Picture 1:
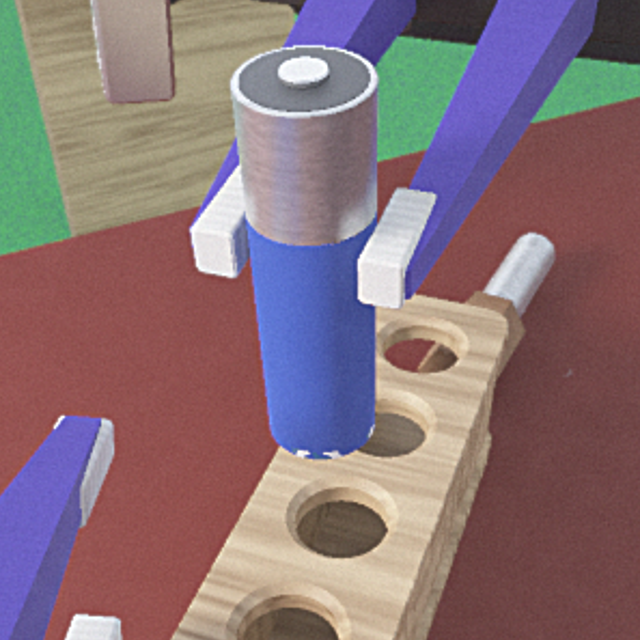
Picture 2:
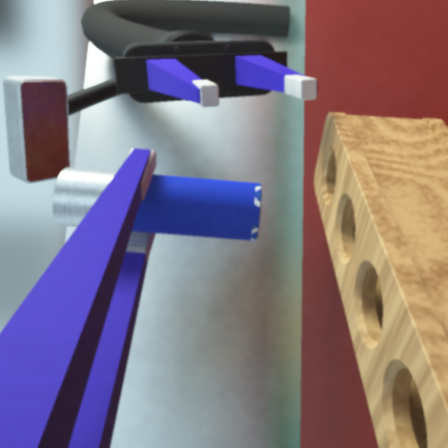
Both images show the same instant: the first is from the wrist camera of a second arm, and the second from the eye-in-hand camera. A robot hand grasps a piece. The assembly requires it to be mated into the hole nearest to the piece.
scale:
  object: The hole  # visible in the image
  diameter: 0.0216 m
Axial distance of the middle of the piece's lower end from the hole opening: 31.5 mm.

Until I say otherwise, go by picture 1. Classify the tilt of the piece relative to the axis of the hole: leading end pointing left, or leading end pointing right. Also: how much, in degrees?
1 degree right
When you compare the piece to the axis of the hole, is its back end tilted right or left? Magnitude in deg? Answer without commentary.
1 degree left
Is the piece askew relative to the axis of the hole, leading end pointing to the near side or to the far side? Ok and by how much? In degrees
3 degrees to the far side
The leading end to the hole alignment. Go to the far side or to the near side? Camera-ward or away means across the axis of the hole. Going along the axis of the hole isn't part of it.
Far side
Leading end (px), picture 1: x=322, y=422
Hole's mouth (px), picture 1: x=341, y=515
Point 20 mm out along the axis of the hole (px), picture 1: x=341, y=452
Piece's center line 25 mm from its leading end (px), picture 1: x=317, y=324
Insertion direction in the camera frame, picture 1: [0.01, 0.69, 0.72]
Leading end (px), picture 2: x=259, y=212
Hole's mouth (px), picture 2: x=344, y=228
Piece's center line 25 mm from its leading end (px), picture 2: x=190, y=206
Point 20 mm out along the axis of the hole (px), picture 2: x=290, y=226
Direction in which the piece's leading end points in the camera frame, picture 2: [1.00, 0.09, 0.04]
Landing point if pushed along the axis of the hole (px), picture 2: x=343, y=215
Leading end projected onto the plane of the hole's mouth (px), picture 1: x=325, y=525
